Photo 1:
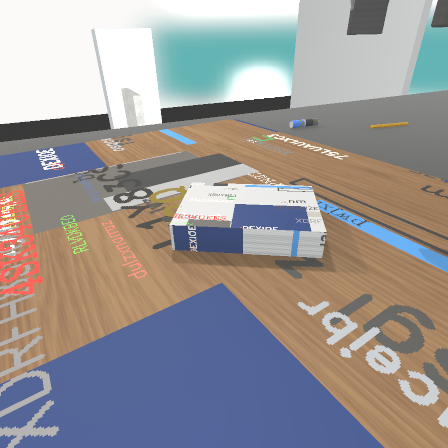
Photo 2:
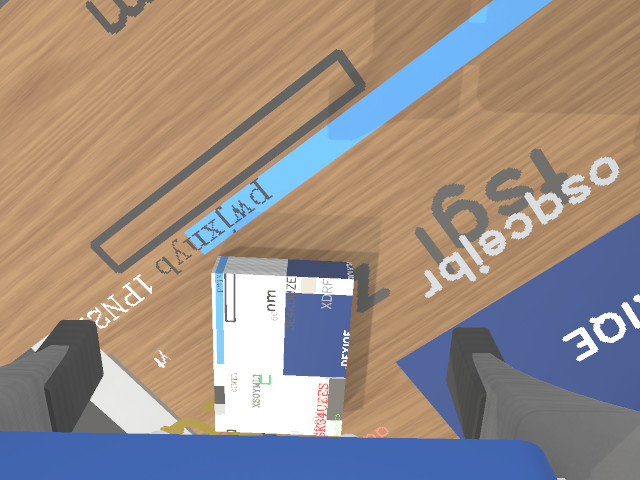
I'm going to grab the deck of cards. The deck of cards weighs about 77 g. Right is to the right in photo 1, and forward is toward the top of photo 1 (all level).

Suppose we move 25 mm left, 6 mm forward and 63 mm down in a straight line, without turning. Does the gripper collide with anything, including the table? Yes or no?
No
